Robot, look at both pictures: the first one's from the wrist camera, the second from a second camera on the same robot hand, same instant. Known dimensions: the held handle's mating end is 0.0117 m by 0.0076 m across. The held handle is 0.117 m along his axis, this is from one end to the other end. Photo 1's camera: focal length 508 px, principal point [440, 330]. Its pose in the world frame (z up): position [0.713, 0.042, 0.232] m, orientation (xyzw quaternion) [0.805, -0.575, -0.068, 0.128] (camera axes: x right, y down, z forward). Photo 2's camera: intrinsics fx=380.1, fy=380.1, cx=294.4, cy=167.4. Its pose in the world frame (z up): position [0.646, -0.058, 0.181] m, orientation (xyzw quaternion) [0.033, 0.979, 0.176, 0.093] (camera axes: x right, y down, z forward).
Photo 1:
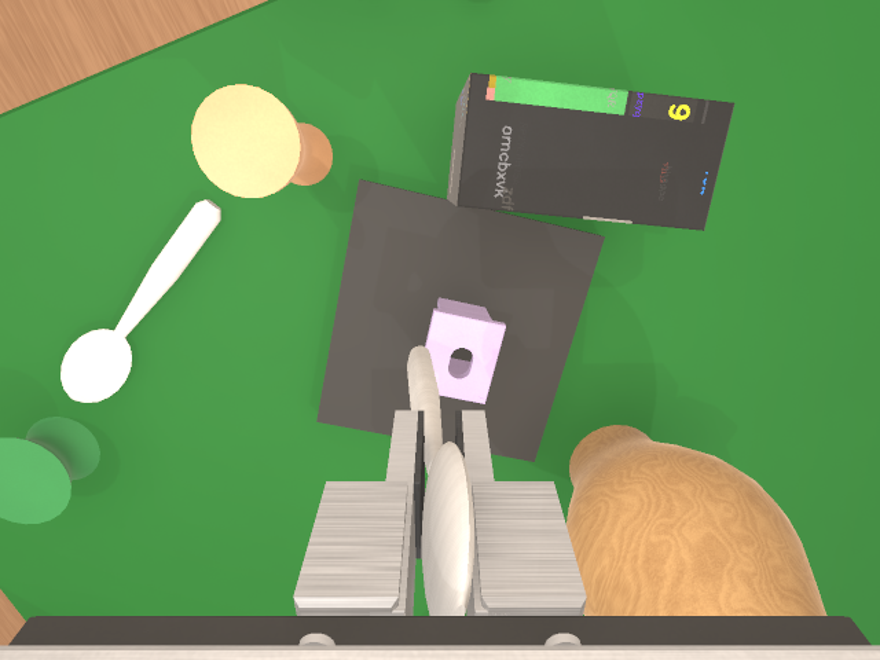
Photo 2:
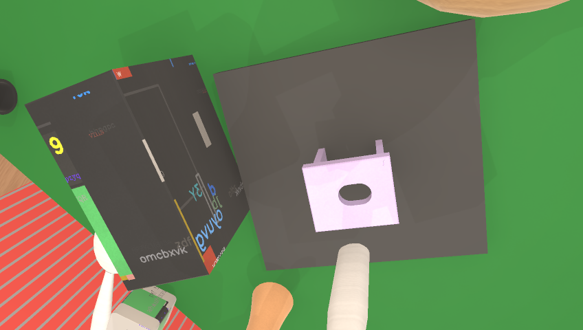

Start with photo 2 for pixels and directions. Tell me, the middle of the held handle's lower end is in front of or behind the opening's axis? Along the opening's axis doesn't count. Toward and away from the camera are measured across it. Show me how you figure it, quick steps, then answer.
Photo 2: leading end at [354, 248], opening at [354, 194]
Photo 1: leading end at [418, 357], opening at [460, 363]
Let g be the gap along the axis, d the offset away from photo 2's camera, and s the offset to the right in photo 2
s ≈ 1.0 mm
In photo 2 it looks 20.7 mm out along the axis: 0.42 g + 0.91 d - 0.01 s = 20.7
In photo 1 it looks -5.6 mm out along the axis: 0.36 g - 0.56 d + 0.75 s = -5.6
Solving: g = 10.3 mm, d = 18.0 mm
Answer: behind
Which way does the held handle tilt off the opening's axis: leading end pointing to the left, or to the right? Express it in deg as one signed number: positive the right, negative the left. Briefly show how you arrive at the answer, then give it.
Leading end at [354, 248]
30 mm back along its center line: [349, 297]
If it were straight, that would be at [351, 301]
The difference has a component of 2.7 px to the left
At about 3.26 px/mm, that's 2.7 / 3.26 = 0.8 mm
Its rear end leans asin(0.8 / 30) = 2° that way, so its leading end points to the right
Answer: 2
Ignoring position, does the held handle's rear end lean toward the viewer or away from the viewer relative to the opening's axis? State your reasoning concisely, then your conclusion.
Leading end at [354, 248]
30 mm back along its center line: [349, 297]
If it were straight, that would be at [351, 301]
The difference has a component of 3.8 px toward the viewer
At about 2.61 px/mm, that's 3.8 / 2.61 = 1.5 mm
Its rear end leans asin(1.5 / 30) = 3° that way, so its leading end points away from the viewer
Answer: toward
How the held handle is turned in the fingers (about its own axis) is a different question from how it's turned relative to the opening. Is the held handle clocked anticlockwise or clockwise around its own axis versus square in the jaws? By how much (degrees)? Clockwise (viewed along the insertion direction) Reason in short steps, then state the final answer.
Across its leading end, its midline runs from [345, 249] to [363, 248]
Square in the fingers, that would run from [345, 251] to [363, 246]
So it's rolled about 14° clockwise
Answer: 14° clockwise
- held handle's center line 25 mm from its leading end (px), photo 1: [422, 382]
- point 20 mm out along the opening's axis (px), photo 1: [464, 382]
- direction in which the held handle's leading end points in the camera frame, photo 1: [-0.09, -0.28, 0.96]
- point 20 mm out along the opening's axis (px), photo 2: [353, 218]
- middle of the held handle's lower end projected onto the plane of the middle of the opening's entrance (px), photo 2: [355, 234]
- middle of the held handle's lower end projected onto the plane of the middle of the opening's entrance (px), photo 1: [418, 348]
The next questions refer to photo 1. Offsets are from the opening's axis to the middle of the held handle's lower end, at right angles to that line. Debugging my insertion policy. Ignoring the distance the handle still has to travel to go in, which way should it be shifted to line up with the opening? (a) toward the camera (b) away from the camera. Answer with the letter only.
b
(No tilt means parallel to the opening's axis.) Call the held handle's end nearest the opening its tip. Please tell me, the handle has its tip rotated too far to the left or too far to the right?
Too far to the left.
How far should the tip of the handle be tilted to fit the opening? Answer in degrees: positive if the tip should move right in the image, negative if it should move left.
+3°
